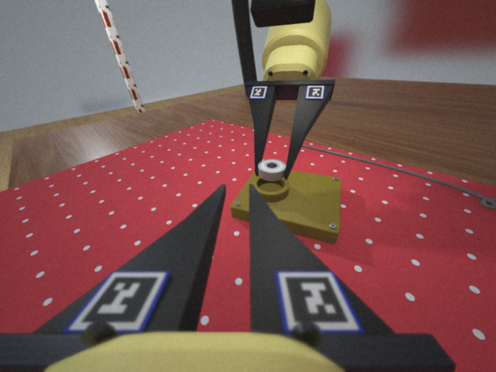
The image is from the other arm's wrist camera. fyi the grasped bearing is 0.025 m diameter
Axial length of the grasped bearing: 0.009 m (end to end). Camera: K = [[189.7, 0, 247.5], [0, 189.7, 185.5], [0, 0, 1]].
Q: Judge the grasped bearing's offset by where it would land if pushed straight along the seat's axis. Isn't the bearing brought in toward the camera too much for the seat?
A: No

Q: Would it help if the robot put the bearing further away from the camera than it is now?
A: No

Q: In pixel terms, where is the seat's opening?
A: (270,183)

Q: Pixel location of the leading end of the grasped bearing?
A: (271,173)

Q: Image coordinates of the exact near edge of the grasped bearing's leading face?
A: (271,181)

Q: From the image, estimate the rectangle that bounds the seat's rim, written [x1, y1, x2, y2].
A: [256, 175, 284, 191]

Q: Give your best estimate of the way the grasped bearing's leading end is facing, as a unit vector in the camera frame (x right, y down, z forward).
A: [0.03, 0.81, 0.59]

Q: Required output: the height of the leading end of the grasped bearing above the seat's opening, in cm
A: 0.8 cm

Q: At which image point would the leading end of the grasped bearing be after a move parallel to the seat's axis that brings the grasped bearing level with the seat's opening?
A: (271,180)
